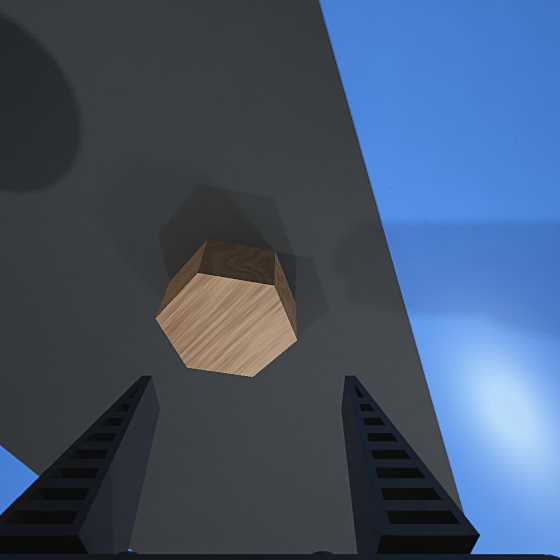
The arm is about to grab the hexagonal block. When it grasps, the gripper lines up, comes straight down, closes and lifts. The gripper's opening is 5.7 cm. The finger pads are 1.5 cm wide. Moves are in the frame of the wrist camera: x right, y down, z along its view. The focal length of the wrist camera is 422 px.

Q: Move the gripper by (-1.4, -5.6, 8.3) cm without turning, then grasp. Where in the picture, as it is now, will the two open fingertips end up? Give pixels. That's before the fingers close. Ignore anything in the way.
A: (176, 237) and (289, 237)

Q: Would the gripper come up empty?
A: Yes

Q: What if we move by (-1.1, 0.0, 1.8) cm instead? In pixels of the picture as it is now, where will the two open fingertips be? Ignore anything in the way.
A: (139, 379) and (304, 378)

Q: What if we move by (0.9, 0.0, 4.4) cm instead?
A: (210, 364) and (350, 363)

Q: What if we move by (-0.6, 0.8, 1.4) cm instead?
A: (151, 404) and (320, 404)

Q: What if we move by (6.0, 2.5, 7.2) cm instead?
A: (326, 404) and (446, 404)

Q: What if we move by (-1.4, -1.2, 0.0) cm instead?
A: (110, 354) and (297, 354)

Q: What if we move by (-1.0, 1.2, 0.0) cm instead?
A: (124, 432) and (311, 432)

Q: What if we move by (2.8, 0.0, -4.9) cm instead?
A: (230, 463) and (534, 462)
